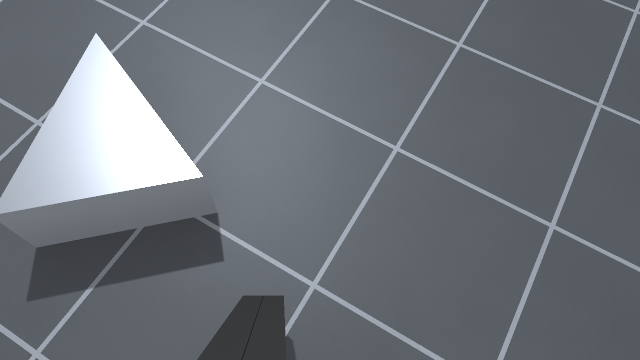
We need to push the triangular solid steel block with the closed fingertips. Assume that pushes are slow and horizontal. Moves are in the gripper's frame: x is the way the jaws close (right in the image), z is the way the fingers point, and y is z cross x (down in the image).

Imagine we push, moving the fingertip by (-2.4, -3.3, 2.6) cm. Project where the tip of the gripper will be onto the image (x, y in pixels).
(193, 171)

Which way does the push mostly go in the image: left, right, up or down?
up

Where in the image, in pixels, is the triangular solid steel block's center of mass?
(113, 156)

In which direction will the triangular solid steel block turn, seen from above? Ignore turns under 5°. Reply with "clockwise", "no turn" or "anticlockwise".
anticlockwise

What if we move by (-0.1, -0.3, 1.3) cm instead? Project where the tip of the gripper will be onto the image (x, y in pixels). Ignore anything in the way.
(263, 281)

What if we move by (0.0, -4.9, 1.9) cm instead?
(269, 123)
